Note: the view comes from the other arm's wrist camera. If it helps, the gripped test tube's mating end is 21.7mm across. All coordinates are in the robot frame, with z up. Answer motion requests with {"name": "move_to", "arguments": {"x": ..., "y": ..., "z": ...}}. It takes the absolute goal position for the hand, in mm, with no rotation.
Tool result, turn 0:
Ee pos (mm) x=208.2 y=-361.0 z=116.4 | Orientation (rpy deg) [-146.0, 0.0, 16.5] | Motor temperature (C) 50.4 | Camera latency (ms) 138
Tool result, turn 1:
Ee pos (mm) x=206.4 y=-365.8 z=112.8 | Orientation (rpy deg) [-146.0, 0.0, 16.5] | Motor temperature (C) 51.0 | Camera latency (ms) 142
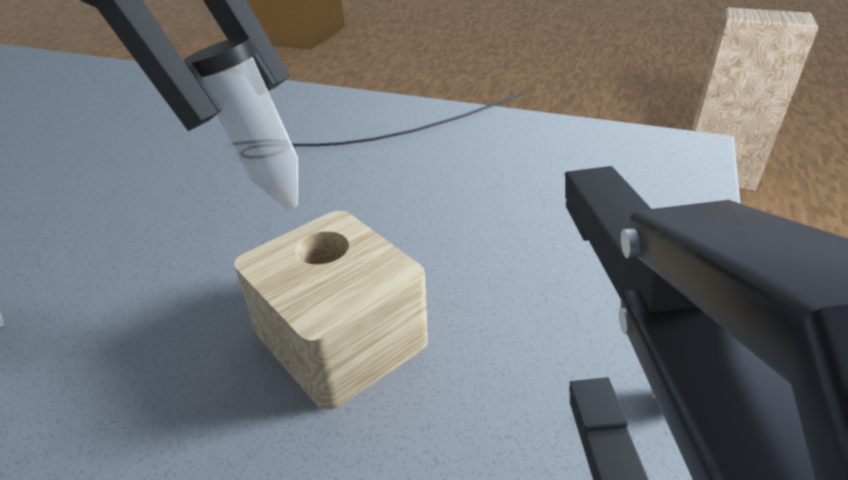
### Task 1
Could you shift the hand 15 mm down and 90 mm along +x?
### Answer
{"name": "move_to", "arguments": {"x": 296.4, "y": -365.8, "z": 97.8}}
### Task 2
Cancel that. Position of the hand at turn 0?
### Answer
x=208.2 y=-361.0 z=116.4
